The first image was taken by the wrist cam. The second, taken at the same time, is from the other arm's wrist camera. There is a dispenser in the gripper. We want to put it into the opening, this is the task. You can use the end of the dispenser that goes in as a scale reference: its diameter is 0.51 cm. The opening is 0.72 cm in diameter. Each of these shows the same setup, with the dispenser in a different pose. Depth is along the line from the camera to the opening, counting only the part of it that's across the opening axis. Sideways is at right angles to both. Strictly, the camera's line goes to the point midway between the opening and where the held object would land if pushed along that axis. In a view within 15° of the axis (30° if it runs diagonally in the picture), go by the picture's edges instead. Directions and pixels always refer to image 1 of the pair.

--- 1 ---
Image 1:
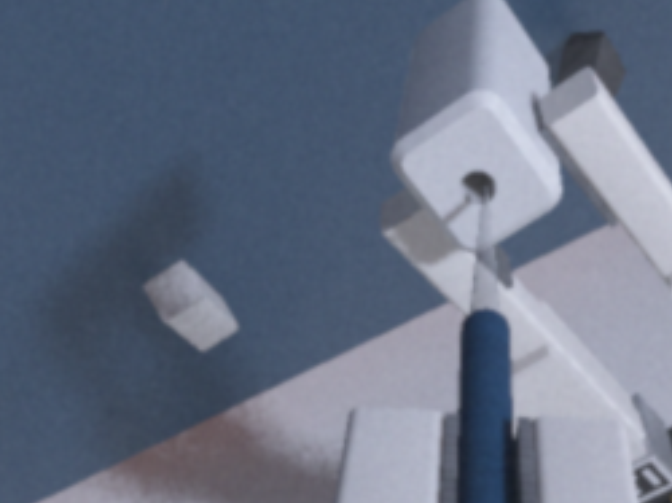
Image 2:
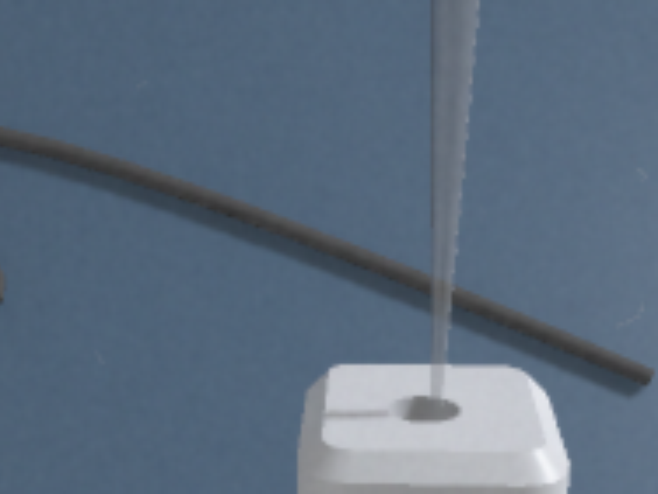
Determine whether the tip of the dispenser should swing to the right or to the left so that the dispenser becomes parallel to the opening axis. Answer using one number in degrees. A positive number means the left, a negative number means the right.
-1
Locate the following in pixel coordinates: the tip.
[485, 188]

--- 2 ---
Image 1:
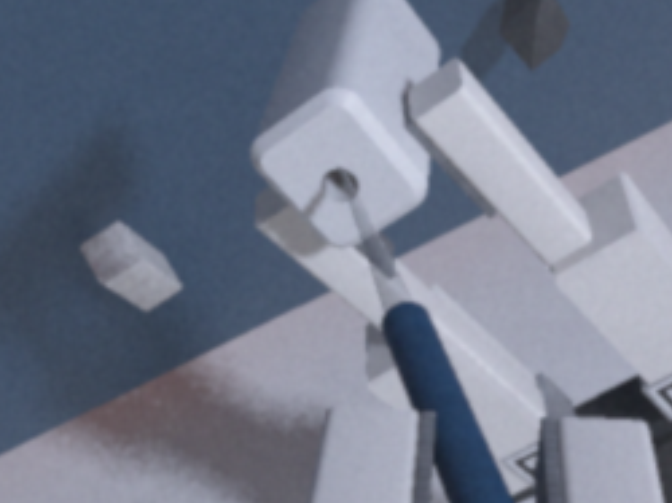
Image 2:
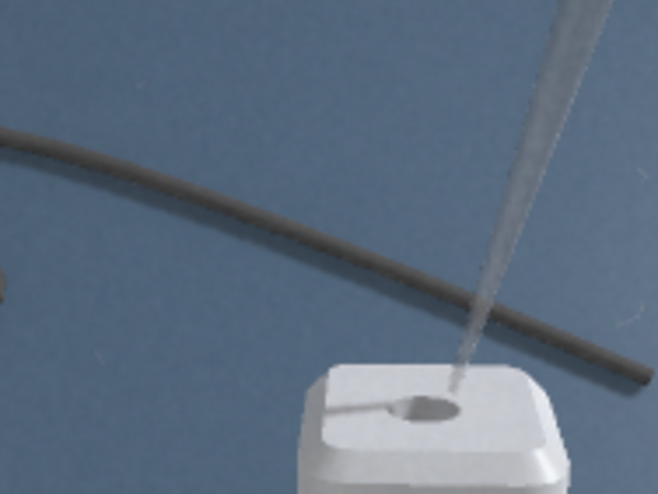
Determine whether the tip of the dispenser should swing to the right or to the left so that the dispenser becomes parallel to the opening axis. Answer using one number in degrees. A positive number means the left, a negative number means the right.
-17
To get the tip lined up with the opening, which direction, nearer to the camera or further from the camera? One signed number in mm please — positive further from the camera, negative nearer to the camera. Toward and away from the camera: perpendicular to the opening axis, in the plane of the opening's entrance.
+4
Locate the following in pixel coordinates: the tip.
[341, 168]

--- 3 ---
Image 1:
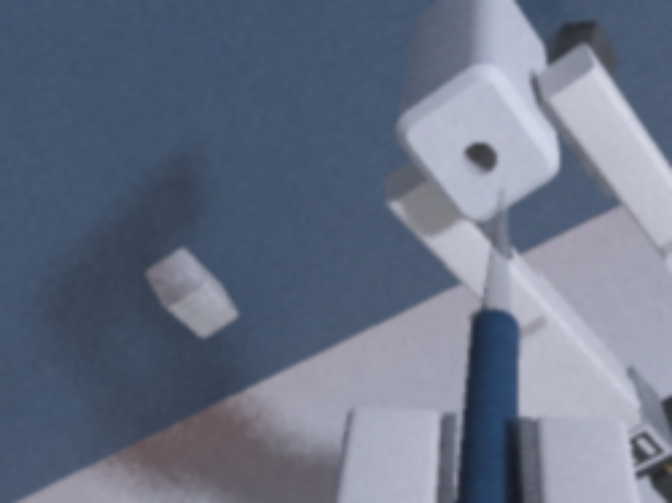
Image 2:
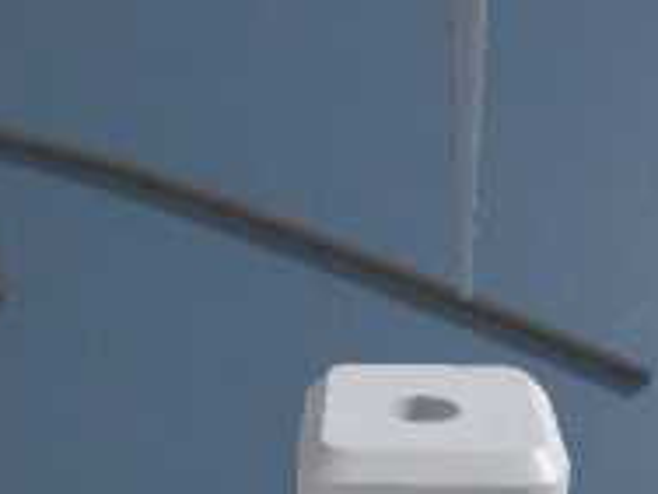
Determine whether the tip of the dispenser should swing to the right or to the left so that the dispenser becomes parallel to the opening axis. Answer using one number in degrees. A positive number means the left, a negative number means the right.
+2
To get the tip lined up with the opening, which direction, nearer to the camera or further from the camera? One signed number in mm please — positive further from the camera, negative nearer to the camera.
-1
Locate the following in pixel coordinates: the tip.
[502, 188]

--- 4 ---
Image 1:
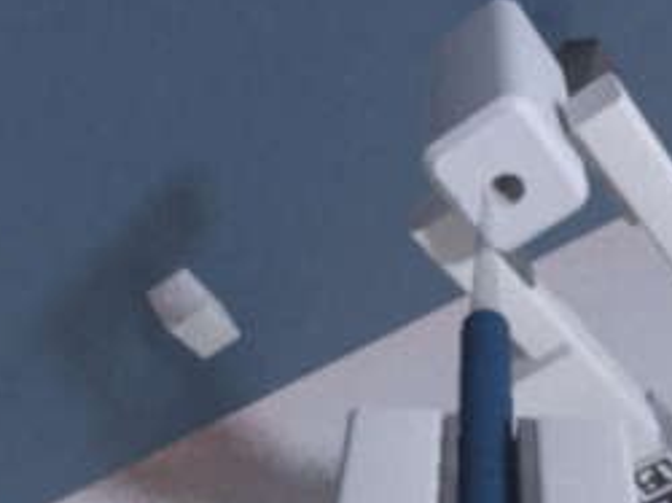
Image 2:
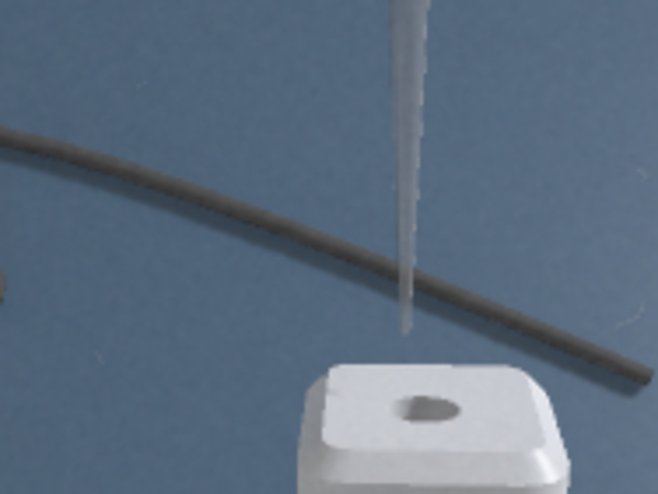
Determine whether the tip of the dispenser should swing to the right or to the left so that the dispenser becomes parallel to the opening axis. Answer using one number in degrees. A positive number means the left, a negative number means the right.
+1
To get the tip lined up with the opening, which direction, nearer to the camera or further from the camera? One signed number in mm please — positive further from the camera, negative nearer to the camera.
+3
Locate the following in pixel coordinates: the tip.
[485, 188]

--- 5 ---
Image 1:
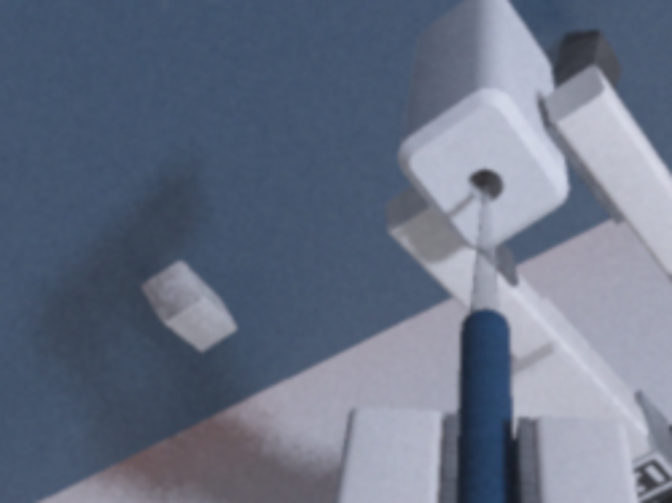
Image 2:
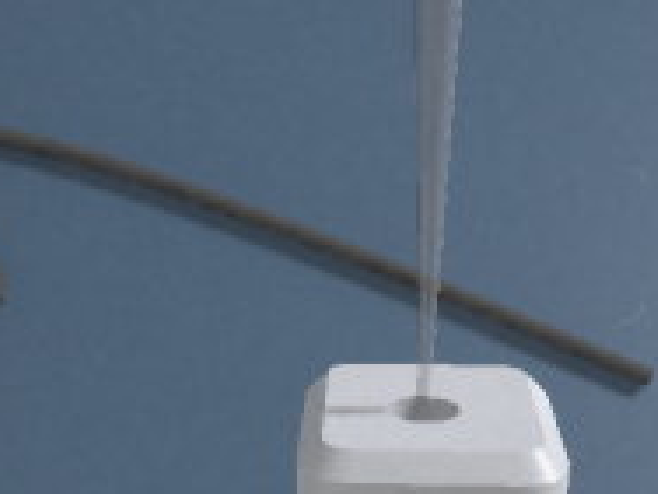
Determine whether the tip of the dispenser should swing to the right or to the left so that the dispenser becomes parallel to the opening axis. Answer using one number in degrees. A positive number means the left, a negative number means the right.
0
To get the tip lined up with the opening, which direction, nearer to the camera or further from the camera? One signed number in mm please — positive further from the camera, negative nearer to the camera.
0
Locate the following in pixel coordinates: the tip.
[485, 188]

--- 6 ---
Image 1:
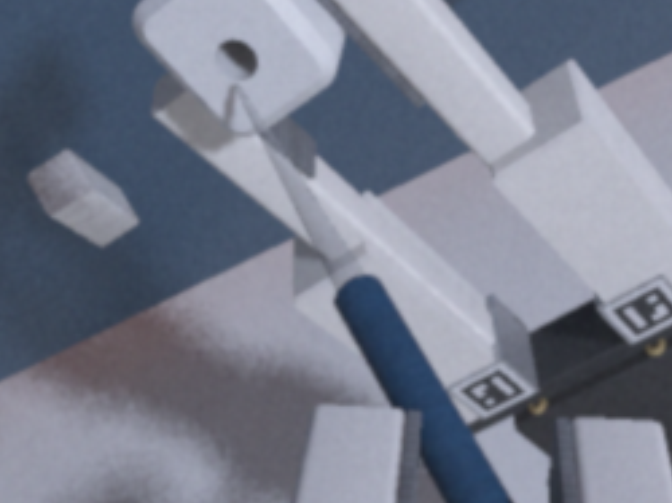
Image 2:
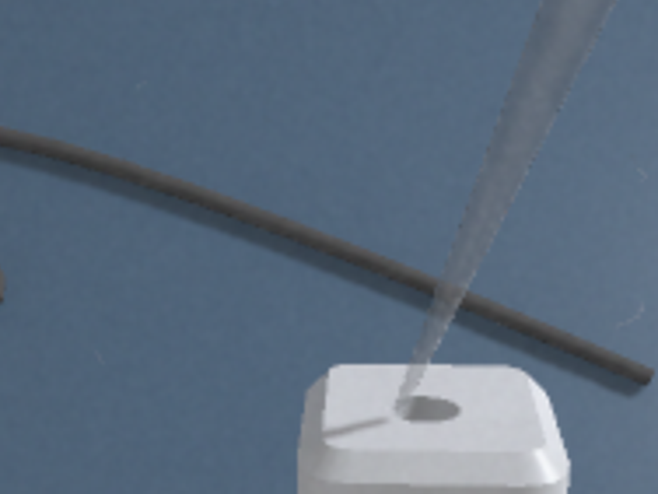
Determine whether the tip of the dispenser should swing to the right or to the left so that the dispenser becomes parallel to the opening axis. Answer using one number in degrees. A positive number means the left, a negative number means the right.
-32
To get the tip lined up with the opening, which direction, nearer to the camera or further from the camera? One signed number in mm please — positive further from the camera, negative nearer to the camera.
-3
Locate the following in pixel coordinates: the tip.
[236, 85]
